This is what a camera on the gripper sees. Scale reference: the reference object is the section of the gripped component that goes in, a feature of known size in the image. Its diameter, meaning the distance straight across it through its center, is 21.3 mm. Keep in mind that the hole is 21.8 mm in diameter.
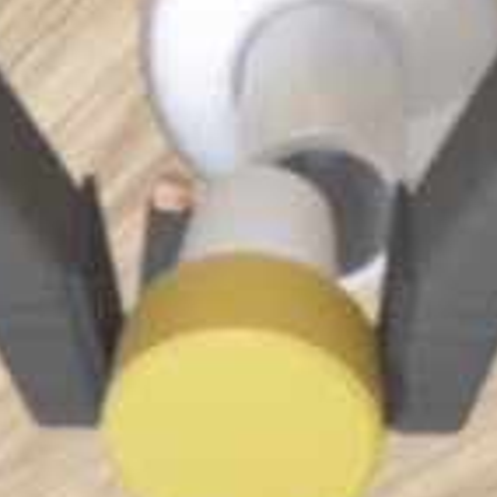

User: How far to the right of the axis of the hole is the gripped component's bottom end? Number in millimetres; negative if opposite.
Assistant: -8.1
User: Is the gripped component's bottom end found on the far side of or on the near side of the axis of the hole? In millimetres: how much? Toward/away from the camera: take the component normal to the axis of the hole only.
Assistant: near side, 5.5 mm
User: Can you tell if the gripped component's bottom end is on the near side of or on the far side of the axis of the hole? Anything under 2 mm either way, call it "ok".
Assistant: near side
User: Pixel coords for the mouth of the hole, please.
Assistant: (320, 218)
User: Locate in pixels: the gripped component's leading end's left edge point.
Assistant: (190, 229)
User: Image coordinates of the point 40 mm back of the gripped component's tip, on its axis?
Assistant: (242, 438)
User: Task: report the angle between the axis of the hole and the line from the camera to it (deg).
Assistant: 32°
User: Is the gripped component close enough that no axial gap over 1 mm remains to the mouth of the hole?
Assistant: no
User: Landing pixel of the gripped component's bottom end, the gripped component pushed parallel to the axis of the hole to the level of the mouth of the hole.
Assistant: (265, 181)
